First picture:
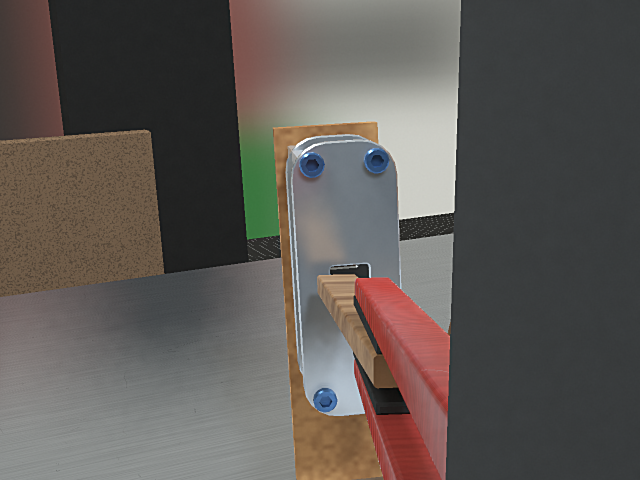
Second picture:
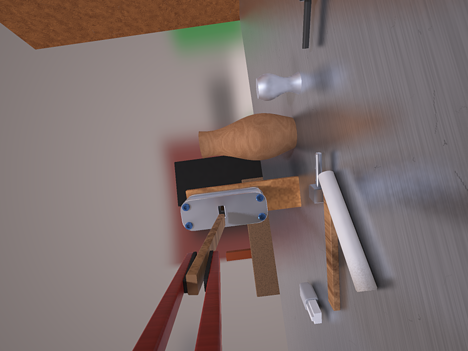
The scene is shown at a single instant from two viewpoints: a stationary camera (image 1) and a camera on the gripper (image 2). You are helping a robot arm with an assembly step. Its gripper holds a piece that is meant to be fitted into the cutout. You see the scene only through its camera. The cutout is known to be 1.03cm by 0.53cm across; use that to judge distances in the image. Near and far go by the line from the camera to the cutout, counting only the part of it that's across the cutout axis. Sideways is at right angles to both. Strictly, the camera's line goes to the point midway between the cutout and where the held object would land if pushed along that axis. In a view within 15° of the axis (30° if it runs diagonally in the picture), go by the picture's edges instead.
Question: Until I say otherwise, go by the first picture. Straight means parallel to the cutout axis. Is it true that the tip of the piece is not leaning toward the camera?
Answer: Yes
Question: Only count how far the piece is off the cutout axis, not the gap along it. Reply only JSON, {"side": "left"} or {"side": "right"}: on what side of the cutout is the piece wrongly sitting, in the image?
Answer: {"side": "left"}
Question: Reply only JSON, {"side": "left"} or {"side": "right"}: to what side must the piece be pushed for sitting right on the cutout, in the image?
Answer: {"side": "right"}
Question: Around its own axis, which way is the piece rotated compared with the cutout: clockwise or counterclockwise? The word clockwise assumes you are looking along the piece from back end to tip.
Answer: clockwise
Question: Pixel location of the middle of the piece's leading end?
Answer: [336, 284]
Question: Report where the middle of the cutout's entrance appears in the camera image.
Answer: [350, 275]
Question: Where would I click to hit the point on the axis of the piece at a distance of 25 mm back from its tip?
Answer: [350, 300]
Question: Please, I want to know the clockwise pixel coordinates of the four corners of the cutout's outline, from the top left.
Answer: [330, 266], [368, 263], [369, 283], [331, 286]
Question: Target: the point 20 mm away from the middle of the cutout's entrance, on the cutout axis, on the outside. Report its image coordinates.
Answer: [361, 294]
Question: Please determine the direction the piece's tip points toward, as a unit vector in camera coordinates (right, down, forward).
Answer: [-0.10, -0.09, 0.99]
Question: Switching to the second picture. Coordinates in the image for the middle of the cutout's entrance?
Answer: [221, 211]
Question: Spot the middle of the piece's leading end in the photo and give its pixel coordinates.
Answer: [222, 219]
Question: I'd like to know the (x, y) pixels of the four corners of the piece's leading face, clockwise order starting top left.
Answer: [218, 214], [224, 213], [225, 225], [219, 225]
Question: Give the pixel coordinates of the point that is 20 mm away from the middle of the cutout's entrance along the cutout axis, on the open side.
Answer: [220, 219]
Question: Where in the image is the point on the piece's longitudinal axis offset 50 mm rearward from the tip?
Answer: [209, 247]
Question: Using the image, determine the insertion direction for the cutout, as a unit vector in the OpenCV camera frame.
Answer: [0.00, -0.13, 0.99]
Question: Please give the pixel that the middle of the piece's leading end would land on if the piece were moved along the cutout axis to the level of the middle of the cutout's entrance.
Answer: [222, 216]
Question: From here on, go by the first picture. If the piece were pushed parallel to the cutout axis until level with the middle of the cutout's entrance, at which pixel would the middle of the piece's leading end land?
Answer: [332, 276]
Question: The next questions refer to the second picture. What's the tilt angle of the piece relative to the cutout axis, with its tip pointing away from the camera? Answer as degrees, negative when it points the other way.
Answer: -2
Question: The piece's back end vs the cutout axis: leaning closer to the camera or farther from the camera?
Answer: farther
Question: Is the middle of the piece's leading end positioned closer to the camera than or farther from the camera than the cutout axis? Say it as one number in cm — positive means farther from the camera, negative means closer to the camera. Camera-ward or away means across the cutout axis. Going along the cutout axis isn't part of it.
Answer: +0.43
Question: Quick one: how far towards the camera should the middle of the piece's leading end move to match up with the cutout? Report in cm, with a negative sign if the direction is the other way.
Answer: +0.43
